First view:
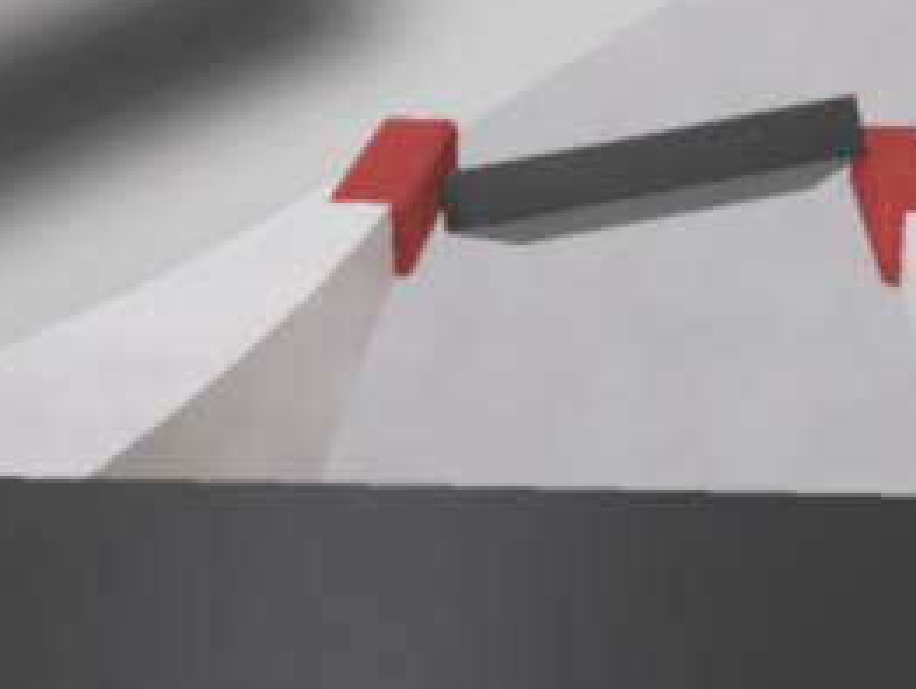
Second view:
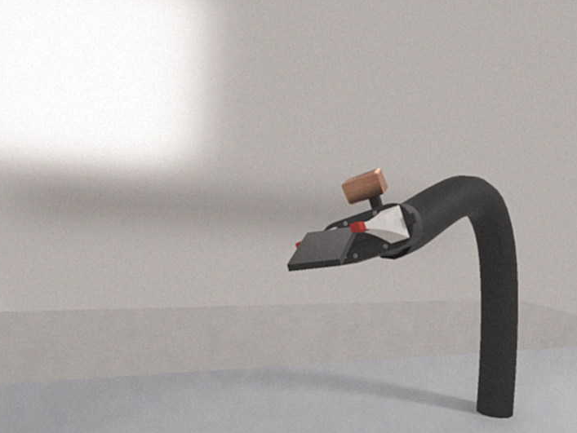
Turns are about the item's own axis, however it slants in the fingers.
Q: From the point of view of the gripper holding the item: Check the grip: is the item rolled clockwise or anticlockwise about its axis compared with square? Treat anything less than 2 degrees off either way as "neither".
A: Anticlockwise
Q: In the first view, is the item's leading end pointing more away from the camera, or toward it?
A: Away
